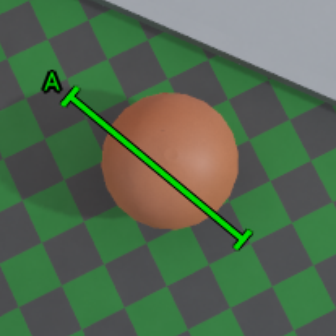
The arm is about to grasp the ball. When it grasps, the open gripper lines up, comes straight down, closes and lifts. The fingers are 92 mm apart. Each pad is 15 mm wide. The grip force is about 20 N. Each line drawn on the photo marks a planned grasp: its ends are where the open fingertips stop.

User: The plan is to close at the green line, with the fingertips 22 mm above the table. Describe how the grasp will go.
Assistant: It's held firmly, and lifts cleanly.
